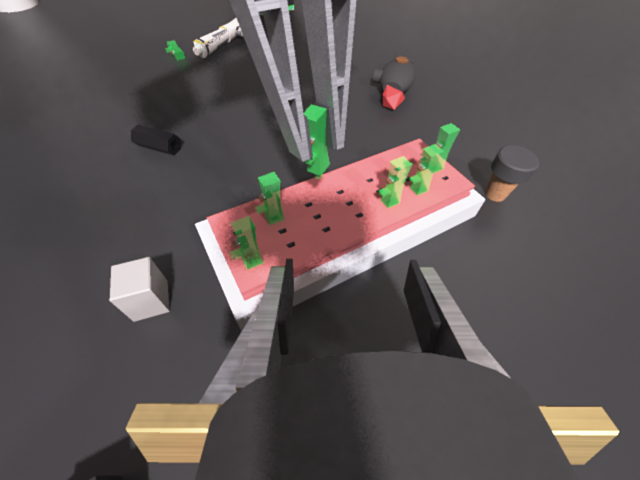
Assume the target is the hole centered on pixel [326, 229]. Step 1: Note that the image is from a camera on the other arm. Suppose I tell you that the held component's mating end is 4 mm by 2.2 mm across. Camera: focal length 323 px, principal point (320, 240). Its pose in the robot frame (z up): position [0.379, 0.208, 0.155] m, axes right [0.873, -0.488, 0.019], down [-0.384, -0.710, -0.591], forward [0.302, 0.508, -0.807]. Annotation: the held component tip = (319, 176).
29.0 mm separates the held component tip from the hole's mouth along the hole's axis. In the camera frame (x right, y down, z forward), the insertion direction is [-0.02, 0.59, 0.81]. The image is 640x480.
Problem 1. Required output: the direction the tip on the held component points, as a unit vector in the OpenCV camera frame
[0.07, 0.55, 0.83]
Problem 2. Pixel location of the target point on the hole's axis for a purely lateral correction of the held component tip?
(328, 189)
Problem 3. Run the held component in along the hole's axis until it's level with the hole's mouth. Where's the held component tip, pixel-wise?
(318, 217)
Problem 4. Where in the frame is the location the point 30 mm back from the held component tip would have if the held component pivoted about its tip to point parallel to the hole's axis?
(321, 118)
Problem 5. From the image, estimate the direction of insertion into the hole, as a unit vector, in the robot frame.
[0.00, 0.00, -1.00]
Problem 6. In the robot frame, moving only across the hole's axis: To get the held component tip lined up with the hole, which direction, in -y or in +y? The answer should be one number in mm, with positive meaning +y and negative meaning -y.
-9
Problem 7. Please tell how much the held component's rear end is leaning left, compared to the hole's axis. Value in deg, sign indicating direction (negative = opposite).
5
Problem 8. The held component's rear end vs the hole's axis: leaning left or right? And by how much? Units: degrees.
Left, 5°
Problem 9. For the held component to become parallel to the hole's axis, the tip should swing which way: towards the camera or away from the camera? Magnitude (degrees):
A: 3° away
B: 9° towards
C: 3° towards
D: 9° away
C
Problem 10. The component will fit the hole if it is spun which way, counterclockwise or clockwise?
clockwise
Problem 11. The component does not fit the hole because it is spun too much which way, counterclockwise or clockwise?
counterclockwise
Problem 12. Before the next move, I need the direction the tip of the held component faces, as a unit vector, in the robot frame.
[0.10, 0.00, -1.00]
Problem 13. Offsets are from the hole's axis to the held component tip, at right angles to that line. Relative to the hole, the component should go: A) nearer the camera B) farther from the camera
A
